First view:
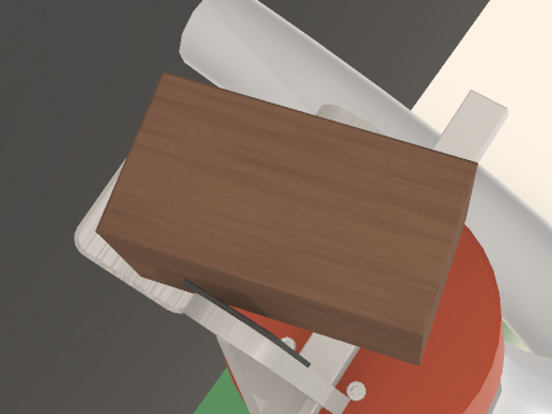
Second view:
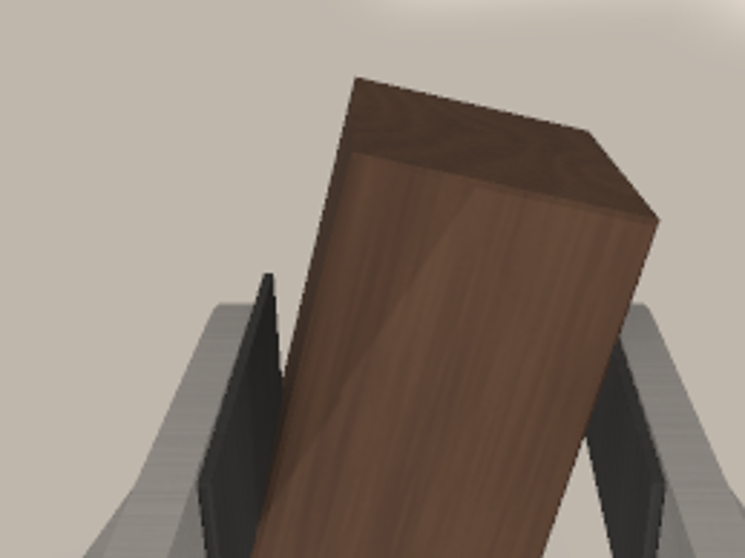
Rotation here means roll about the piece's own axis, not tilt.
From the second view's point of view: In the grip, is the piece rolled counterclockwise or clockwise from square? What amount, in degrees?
Clockwise, 15°
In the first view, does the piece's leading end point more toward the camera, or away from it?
Toward
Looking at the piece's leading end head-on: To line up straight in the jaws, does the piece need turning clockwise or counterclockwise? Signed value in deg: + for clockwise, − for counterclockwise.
15
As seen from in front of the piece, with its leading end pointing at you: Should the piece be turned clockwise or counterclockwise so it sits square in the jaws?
Clockwise
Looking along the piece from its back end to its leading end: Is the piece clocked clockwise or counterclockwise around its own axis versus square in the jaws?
Clockwise
